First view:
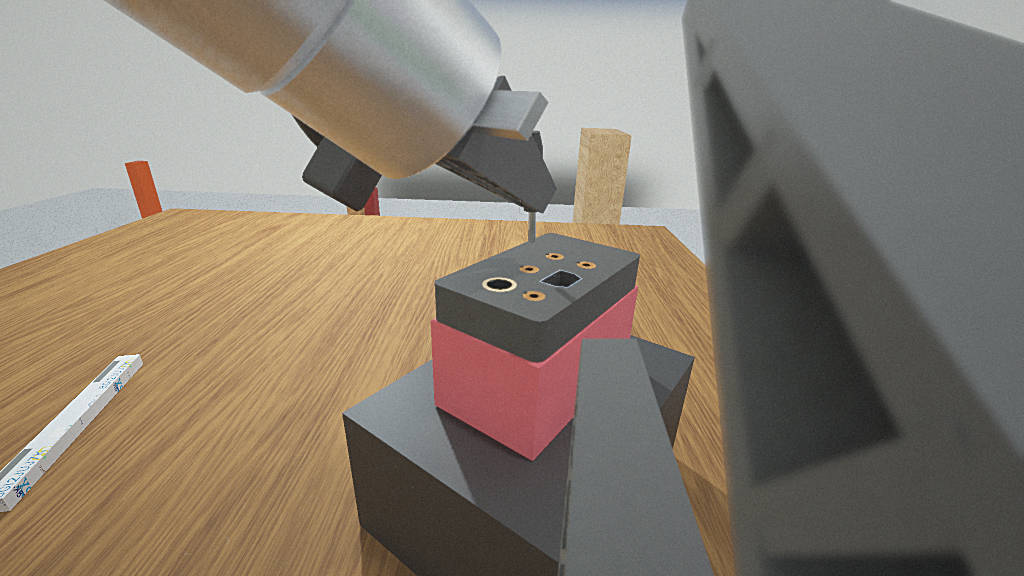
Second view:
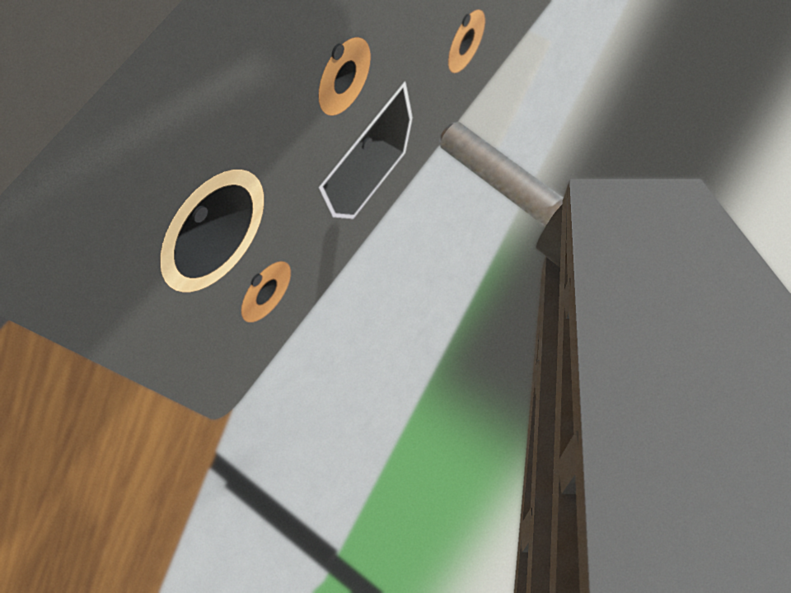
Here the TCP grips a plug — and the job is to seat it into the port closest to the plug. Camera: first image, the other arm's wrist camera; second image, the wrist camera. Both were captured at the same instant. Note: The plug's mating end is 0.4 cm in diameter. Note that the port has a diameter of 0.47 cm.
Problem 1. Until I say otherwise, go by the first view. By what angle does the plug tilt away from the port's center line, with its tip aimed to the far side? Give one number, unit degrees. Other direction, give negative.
7

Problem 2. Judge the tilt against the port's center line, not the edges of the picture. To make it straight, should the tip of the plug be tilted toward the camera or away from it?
The tip should be tilted 7° toward the camera.

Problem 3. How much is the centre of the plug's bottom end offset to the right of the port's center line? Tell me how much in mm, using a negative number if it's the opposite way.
0.5

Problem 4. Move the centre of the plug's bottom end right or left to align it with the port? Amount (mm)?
Left, 0.5 mm

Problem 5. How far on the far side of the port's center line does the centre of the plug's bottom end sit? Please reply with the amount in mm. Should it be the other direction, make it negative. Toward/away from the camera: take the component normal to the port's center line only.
-0.1

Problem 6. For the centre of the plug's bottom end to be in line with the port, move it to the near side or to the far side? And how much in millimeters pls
Far side, 0.1 mm

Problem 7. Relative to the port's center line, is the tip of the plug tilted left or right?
Right

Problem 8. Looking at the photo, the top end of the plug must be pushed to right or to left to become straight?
right
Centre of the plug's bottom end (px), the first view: [531, 241]
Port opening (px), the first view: [529, 269]
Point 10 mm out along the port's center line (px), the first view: [530, 252]
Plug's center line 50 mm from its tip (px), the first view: [533, 145]
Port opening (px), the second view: [345, 77]
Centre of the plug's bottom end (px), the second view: [447, 132]
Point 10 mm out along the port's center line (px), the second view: [406, 110]
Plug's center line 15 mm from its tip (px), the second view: [541, 202]
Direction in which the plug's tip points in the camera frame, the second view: [-0.72, -0.62, 0.30]
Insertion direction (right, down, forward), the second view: [-0.80, -0.52, 0.31]
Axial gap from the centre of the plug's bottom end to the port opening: 16.1 mm
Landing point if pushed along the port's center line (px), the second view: [346, 78]
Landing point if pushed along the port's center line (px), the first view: [530, 269]
